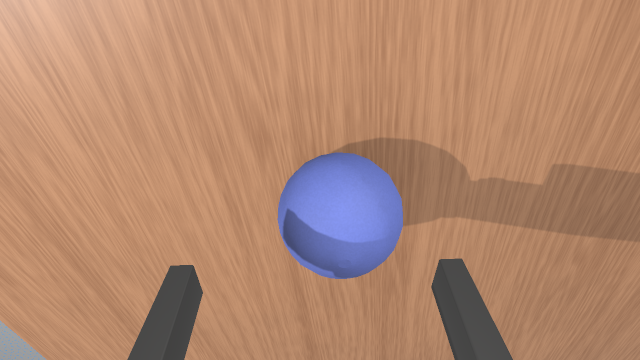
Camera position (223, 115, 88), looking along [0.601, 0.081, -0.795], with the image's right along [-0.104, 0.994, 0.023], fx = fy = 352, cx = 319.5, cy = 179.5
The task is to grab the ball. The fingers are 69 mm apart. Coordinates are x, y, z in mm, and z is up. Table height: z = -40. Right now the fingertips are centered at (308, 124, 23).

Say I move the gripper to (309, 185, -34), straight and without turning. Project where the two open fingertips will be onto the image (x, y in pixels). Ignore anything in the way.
(373, 178) and (530, 175)

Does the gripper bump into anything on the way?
Yes.

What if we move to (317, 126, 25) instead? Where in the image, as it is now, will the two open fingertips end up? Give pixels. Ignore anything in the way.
(205, 305) and (432, 299)

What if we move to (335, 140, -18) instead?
(266, 242) and (424, 239)

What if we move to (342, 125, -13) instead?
(230, 259) and (389, 255)

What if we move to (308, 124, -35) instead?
(233, 165) and (396, 162)

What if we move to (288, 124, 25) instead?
(188, 237) and (458, 230)

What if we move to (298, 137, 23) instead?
(242, 260) and (489, 255)

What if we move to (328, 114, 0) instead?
(190, 260) and (374, 256)
